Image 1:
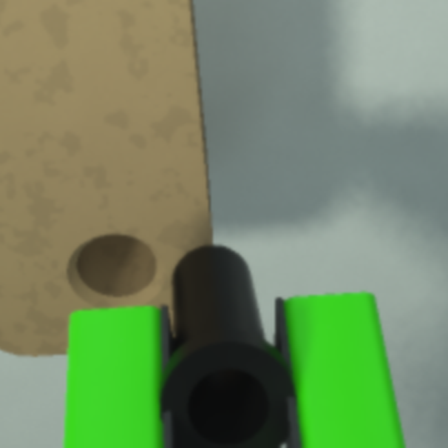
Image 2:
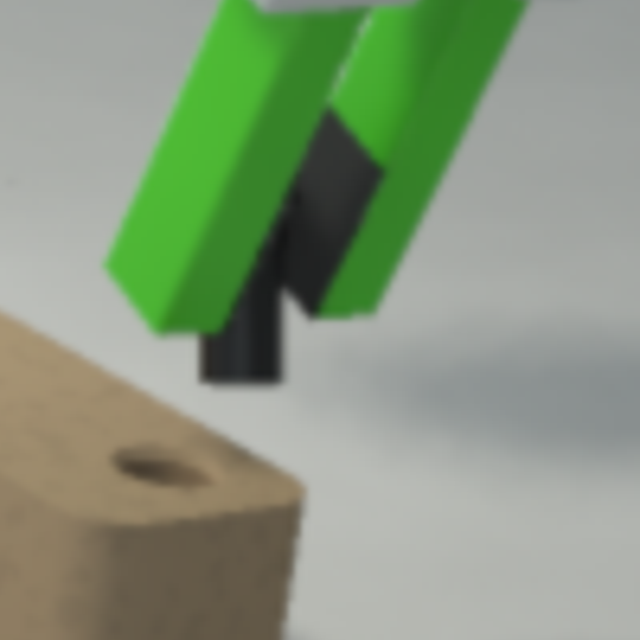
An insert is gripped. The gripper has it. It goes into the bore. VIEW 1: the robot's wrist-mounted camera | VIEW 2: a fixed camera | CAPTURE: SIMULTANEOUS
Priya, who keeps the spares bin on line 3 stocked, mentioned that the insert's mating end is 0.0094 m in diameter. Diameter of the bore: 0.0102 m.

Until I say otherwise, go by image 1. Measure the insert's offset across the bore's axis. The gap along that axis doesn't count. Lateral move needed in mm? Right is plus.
-11.5 mm
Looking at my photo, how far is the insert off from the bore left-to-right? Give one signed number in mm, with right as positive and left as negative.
+11.5 mm
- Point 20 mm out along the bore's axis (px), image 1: (106, 418)
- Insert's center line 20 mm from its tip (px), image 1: (227, 397)
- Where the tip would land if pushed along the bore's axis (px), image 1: (209, 240)
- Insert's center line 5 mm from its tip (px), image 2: (241, 336)
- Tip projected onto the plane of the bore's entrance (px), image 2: (232, 442)
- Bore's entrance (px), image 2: (167, 466)
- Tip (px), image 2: (241, 382)
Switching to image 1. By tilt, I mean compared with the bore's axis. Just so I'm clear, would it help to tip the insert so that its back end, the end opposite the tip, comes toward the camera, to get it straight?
No
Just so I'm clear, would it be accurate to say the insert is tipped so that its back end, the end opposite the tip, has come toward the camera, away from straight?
Yes
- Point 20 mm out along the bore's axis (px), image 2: (193, 289)
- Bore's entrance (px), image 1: (116, 272)
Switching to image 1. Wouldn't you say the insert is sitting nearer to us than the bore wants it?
Yes
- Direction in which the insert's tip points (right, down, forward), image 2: [0.00, 1.00, 0.06]
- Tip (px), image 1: (211, 283)
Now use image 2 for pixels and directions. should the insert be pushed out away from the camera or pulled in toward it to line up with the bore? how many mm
pulled in toward the camera, 10.8 mm
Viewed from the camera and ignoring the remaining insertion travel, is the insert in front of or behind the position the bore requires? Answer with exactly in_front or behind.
behind
